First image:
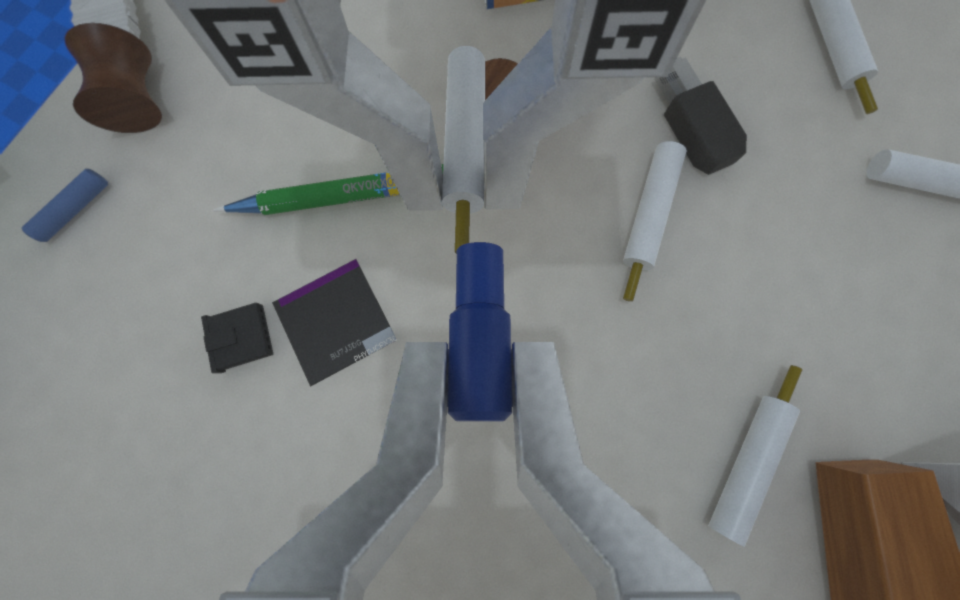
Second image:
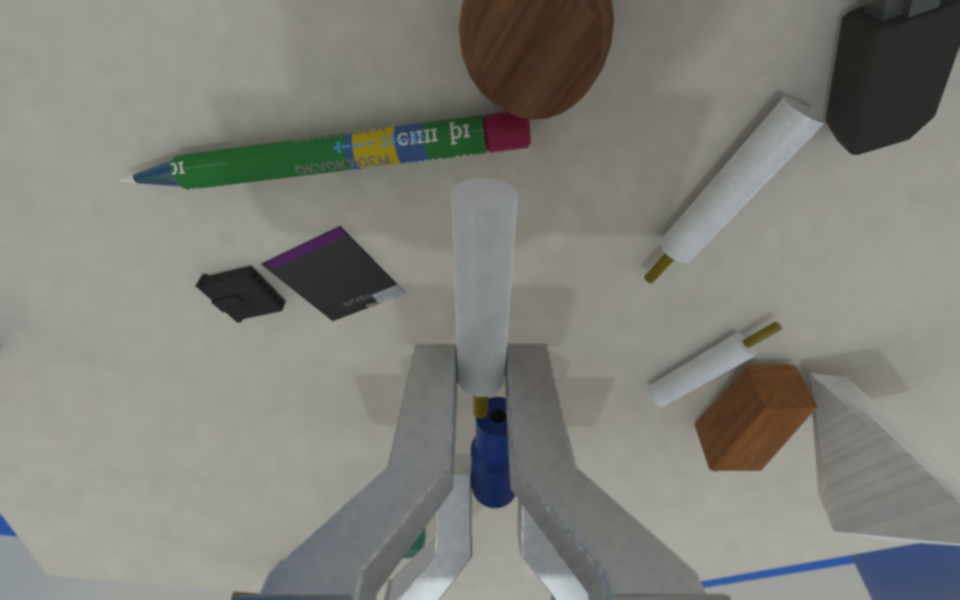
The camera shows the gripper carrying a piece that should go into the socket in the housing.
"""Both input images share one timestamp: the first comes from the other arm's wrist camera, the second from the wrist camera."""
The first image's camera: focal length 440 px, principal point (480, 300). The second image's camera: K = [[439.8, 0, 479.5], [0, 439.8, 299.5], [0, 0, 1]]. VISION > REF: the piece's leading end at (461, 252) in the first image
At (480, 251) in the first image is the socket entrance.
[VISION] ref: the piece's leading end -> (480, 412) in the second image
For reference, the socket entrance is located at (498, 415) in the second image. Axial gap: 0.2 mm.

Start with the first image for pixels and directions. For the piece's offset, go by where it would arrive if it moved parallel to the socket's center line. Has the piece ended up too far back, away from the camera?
Yes

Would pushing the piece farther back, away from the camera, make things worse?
Yes

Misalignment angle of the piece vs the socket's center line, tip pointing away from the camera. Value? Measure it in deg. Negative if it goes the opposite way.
-1.5
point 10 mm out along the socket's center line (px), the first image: (480, 217)
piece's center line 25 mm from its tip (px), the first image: (463, 170)
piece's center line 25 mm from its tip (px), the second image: (481, 349)
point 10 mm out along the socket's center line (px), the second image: (499, 393)
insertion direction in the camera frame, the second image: [0.00, 0.74, 0.67]
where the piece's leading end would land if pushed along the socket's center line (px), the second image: (480, 413)
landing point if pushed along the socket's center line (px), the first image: (461, 253)

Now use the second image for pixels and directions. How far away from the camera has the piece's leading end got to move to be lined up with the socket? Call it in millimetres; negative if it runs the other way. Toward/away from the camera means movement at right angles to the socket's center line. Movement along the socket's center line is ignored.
-0.6

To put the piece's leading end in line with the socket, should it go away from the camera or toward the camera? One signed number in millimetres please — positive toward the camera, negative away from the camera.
0.6
